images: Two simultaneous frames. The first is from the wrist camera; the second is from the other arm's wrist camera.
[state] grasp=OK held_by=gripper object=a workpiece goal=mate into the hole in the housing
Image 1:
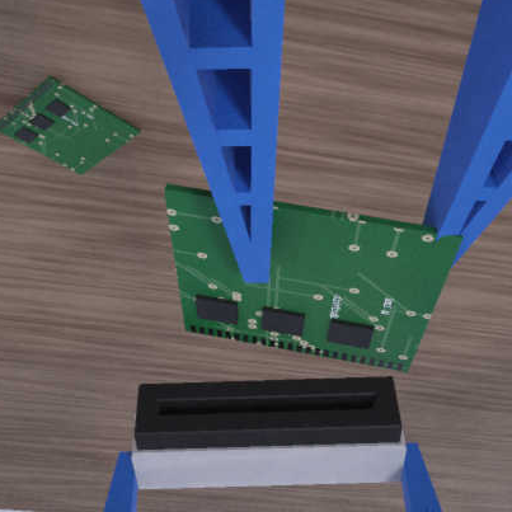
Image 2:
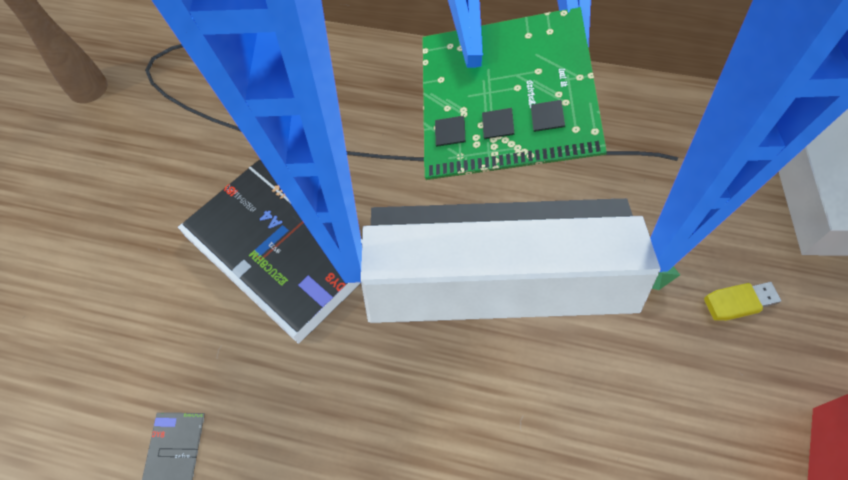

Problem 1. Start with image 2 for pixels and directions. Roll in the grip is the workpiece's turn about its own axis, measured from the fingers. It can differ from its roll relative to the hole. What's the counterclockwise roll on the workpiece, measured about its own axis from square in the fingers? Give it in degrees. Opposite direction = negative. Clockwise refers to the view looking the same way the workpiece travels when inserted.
-13
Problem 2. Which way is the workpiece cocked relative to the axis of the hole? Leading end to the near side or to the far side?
Far side
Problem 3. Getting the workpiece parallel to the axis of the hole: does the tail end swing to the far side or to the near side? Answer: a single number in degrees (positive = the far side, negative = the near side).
12
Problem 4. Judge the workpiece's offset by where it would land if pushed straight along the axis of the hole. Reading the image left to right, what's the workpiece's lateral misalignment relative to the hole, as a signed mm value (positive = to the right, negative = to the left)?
+6.3 mm
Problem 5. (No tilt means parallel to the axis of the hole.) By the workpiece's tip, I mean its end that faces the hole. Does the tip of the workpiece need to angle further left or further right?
Further right
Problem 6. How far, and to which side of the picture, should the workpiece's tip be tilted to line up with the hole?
3° to the right
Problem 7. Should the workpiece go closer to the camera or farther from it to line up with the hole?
Closer
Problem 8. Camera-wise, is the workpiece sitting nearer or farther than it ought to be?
farther
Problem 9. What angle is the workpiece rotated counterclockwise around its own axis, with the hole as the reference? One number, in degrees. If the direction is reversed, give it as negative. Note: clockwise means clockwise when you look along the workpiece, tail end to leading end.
-13
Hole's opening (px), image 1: [266, 404]
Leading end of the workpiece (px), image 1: [295, 348]
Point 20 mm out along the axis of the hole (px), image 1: [265, 353]
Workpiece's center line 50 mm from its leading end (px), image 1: [309, 223]
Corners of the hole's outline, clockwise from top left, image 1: [158, 400], [374, 393], [377, 407], [157, 414]
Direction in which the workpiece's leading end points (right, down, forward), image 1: [0.01, 0.57, 0.82]
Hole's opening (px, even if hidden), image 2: [497, 220]
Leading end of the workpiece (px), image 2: [513, 166]
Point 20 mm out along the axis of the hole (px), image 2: [489, 166]
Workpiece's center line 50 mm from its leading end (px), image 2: [500, 33]
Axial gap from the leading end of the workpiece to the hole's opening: 20.3 mm
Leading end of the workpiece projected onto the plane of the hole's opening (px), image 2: [522, 222]
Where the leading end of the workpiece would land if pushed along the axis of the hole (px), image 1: [294, 400]
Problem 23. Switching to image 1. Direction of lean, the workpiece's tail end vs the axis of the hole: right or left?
Right
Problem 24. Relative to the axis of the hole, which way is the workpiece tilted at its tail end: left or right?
Right
